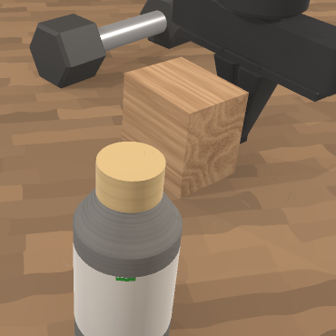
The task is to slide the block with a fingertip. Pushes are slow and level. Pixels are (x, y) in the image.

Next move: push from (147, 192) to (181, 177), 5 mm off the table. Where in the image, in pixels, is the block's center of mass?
(180, 124)

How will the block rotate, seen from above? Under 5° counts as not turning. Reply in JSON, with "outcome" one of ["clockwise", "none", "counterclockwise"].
{"outcome": "counterclockwise"}
